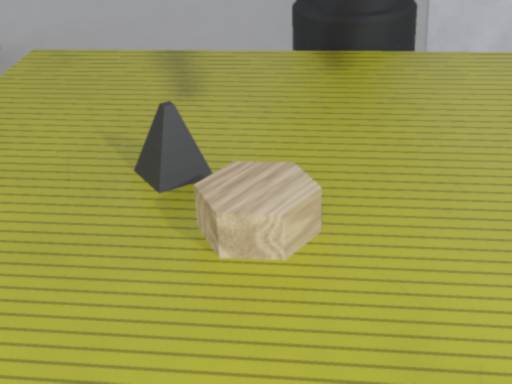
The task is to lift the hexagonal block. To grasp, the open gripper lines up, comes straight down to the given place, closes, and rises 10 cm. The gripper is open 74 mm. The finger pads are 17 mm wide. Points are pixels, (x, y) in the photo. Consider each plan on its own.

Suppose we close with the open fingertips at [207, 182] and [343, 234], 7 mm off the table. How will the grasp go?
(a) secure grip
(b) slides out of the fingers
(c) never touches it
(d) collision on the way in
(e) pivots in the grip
a

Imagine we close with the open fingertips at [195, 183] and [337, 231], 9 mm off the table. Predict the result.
It's held firmly, and lifts cleanly.

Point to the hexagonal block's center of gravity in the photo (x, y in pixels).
[258, 208]

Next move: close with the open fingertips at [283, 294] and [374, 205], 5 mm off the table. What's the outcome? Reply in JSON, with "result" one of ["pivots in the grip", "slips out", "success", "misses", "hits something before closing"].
{"result": "misses"}

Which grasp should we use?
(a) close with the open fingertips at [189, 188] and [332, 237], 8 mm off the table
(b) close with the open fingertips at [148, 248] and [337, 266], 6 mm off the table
(a)

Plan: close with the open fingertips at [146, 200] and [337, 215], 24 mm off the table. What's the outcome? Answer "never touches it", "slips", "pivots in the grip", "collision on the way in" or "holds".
never touches it

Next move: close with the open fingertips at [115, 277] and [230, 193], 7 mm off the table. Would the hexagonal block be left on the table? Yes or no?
Yes

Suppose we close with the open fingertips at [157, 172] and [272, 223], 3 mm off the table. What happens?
A finger hits the pyramid on the way in.

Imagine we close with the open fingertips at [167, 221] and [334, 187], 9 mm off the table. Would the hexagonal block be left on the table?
No.

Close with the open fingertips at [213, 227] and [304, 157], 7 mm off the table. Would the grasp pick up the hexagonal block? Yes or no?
No
